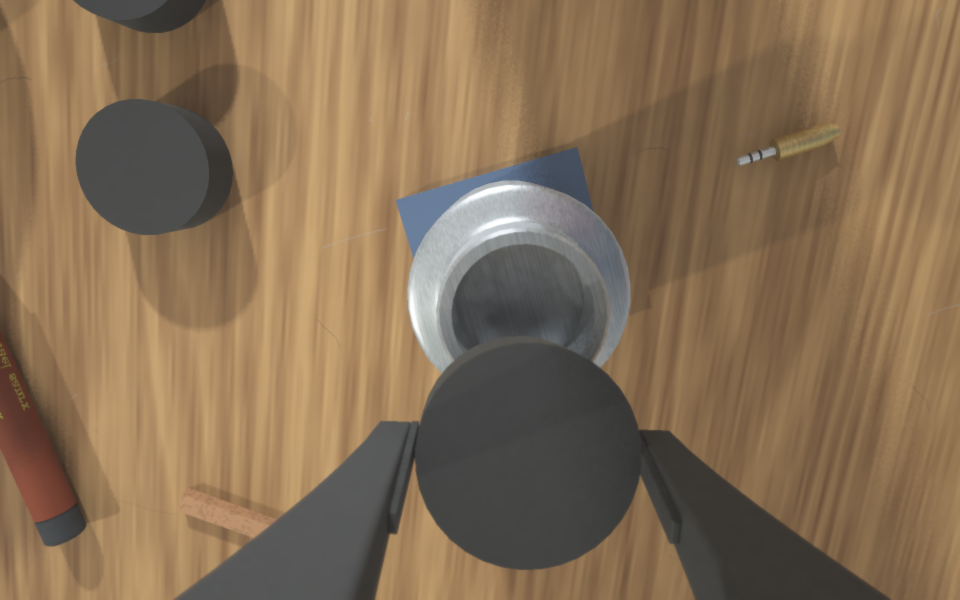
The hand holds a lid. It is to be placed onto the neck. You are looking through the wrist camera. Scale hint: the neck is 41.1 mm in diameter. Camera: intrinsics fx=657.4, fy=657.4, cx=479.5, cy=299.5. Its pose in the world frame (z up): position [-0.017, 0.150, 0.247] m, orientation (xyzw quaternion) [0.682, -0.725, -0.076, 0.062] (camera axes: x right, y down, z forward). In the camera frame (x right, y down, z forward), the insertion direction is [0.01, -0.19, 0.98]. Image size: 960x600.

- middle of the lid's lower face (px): [518, 433]
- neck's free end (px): [523, 315]
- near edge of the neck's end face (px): [510, 232]
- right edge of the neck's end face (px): [606, 302]
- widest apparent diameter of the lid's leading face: 196 px
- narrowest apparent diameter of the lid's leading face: 193 px
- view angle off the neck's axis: 13 degrees
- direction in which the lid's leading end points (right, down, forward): [-0.04, -0.01, 1.00]
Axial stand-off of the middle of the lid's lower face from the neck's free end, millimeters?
Unclear when looking along the axis: roughly 2 to 18 mm. A look from the side would help.
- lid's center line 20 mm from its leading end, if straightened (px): [522, 473]
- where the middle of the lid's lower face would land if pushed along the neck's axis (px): [516, 420]
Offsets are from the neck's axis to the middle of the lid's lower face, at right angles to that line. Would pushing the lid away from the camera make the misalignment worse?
Yes
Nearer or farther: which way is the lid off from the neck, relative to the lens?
Farther
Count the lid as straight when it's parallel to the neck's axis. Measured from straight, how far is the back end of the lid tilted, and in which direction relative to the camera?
10°, toward the camera
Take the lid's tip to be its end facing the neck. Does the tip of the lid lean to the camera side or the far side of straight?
It leans to the far side, by 10°.
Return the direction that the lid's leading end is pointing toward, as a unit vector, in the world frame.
[-0.18, 0.07, -0.98]
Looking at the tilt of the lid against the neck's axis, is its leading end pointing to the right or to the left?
left
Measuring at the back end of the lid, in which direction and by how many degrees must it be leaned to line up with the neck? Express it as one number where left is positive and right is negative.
+5°
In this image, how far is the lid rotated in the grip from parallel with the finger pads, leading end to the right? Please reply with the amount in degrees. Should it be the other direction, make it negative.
-3
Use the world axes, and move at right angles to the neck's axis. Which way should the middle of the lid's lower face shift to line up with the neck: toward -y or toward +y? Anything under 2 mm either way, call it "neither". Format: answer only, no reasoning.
-y
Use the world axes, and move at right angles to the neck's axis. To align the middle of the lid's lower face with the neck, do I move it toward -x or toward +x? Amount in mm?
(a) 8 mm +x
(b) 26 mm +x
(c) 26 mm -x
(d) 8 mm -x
b
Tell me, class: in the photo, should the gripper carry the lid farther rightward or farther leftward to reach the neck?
It should carry it farther rightward.
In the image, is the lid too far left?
Yes
